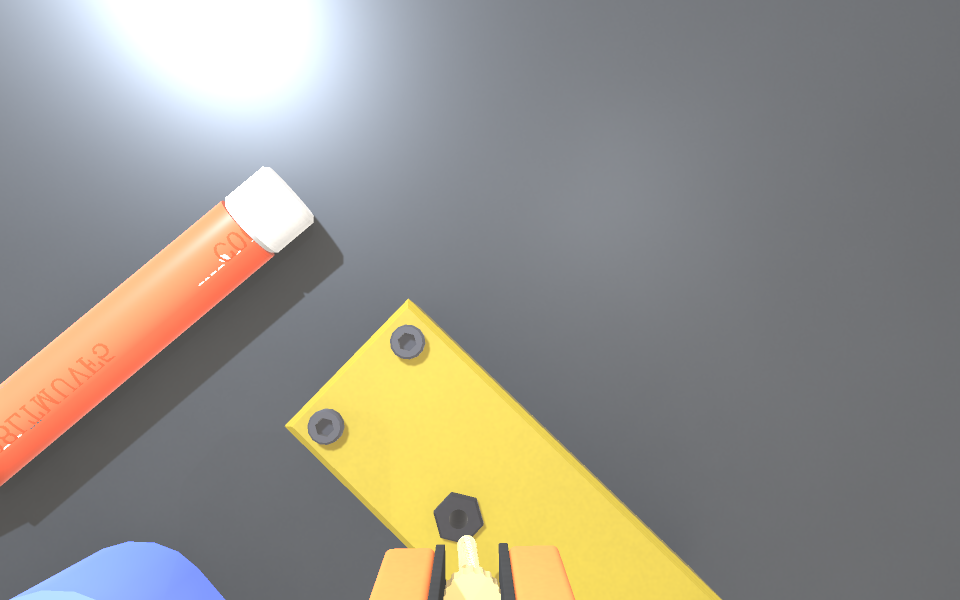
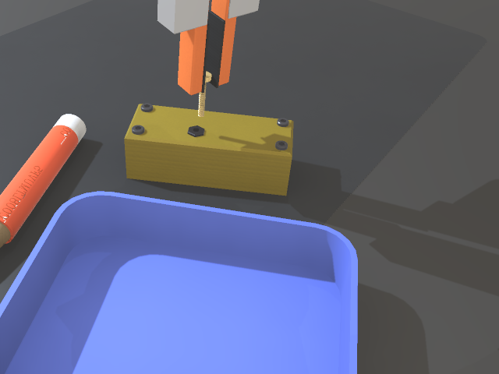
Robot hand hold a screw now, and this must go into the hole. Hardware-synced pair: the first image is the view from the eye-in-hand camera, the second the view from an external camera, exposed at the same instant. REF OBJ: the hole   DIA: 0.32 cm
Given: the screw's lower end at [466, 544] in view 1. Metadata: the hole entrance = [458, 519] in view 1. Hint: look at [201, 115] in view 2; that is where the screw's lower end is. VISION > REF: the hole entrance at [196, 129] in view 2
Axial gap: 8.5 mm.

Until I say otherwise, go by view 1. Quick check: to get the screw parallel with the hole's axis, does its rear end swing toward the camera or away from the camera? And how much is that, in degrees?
0 deg
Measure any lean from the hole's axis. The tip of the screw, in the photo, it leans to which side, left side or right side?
left
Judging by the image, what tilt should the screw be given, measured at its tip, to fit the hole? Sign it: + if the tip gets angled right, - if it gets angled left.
2°
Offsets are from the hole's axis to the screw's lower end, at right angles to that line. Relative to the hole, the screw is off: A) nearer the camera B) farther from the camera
B
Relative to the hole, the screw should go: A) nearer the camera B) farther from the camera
A
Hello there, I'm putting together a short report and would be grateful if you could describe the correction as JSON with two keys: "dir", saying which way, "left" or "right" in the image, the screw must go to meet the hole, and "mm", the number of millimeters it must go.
{"dir": "left", "mm": 1.6}
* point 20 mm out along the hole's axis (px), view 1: [454, 561]
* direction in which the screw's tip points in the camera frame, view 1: [-0.05, 0.08, 1.00]
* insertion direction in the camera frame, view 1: [-0.01, 0.08, 1.00]
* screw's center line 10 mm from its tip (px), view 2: [202, 97]
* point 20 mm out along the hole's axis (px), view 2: [197, 93]
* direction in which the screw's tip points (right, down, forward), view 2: [-0.11, 0.79, 0.61]
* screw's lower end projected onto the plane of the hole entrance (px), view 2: [200, 130]
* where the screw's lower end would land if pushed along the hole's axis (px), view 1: [467, 528]
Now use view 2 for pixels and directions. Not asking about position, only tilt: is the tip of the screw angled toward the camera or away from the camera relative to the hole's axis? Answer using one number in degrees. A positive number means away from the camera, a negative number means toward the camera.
-2
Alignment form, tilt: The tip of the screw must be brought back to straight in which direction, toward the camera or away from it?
The tip must be brought back 2° away from the camera.
